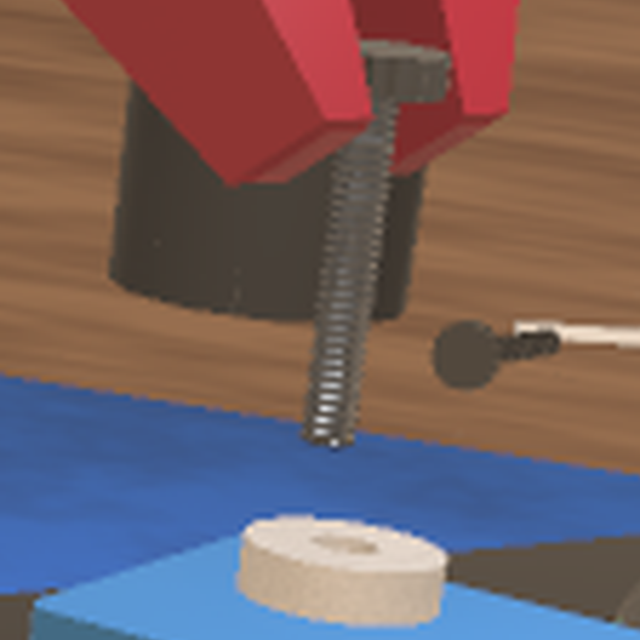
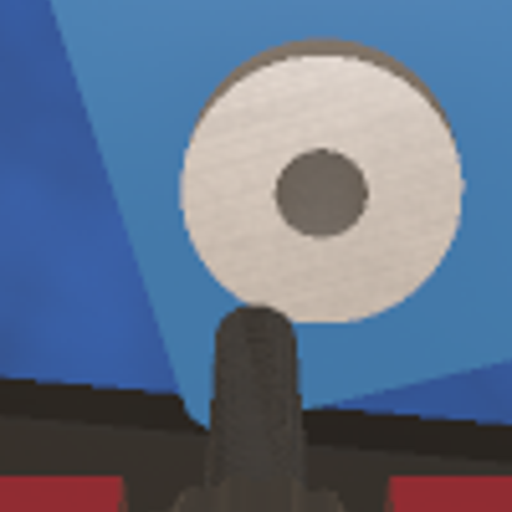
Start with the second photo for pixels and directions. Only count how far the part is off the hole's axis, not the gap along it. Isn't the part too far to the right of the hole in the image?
No
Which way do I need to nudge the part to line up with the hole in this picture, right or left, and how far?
Right, 4 mm
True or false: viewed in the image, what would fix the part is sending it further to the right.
True
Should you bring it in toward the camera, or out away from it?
In toward the camera
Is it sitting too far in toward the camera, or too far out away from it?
Too far out away from it
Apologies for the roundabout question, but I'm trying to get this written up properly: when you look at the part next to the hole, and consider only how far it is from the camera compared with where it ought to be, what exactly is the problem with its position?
It's too far from the camera
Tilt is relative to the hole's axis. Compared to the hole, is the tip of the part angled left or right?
Left.
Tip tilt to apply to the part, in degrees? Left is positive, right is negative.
-2°
